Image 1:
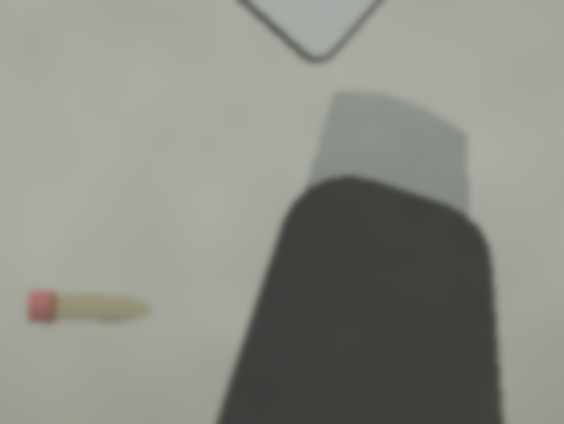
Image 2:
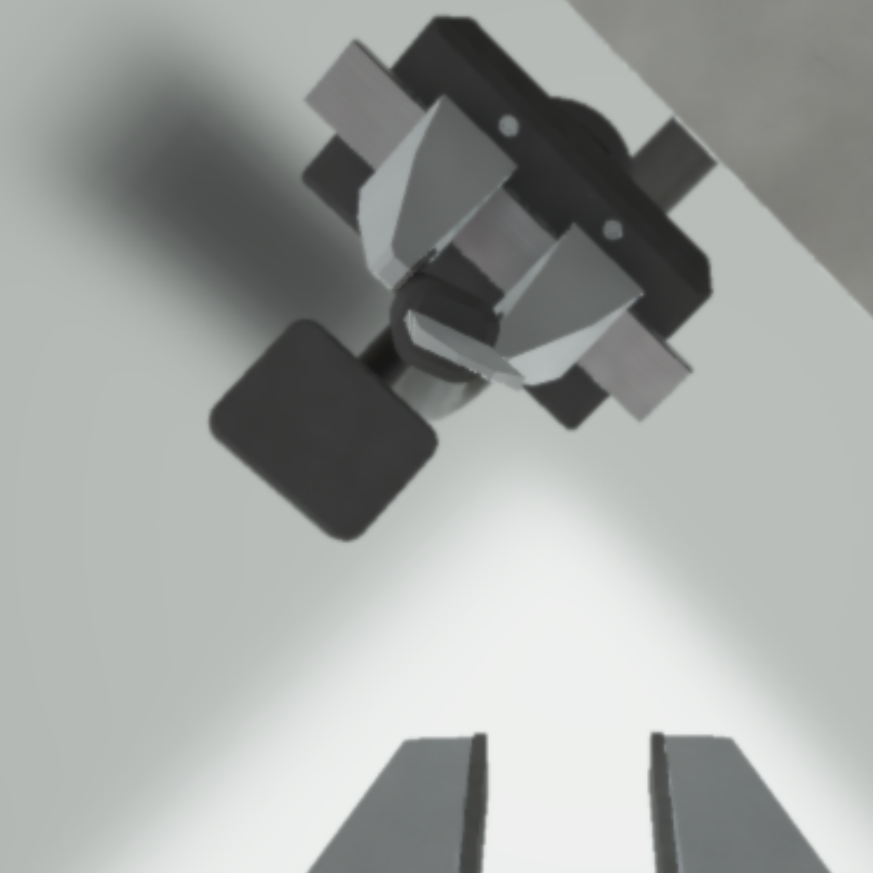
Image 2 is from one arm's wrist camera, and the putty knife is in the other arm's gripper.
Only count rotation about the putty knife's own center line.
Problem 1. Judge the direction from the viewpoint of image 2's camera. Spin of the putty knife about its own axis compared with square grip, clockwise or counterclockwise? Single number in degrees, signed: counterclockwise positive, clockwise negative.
18

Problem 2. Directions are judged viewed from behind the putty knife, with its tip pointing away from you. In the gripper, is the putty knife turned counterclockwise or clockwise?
clockwise

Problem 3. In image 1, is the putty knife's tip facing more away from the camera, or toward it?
away
